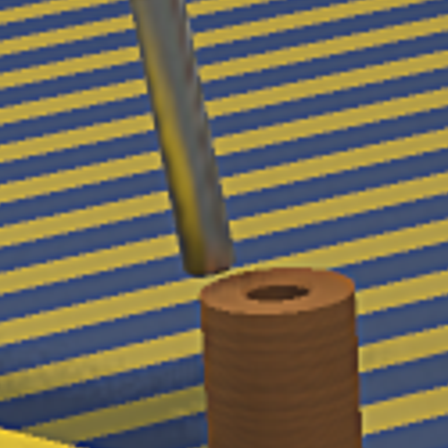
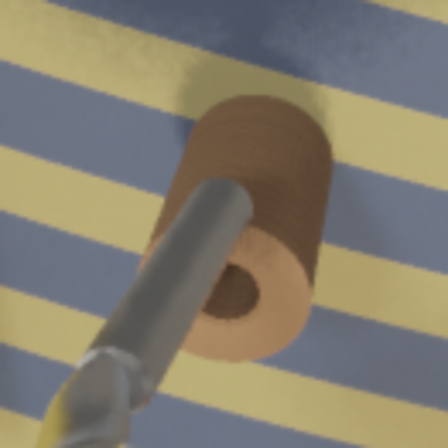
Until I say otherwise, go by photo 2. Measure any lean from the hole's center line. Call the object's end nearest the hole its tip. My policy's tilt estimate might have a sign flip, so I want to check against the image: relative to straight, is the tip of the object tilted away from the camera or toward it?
The tip is tilted away from the camera.
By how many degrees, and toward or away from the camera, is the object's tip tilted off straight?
3.9 degrees, away from the camera.
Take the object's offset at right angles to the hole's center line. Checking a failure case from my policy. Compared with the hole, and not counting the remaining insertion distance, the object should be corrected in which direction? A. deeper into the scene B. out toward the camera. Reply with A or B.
A
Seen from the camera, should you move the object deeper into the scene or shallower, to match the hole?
Deeper
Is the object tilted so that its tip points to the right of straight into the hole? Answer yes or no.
yes
